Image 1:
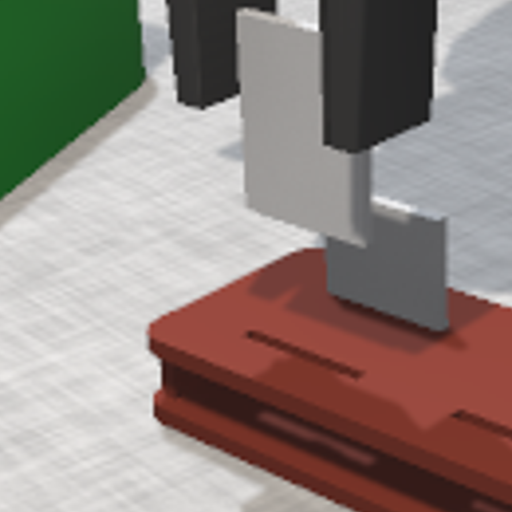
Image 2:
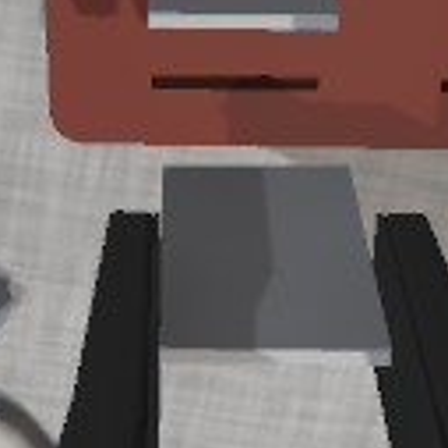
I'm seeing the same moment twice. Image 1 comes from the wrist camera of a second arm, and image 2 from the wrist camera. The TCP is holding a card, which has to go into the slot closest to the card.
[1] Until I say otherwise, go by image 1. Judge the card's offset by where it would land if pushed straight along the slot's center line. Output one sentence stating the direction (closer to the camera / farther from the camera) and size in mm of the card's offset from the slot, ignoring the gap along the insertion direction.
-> The card is 0.9 mm closer to the camera.
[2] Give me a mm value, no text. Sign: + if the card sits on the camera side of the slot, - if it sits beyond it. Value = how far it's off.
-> 0.9
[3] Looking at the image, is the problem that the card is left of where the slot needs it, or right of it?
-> It's right of it.
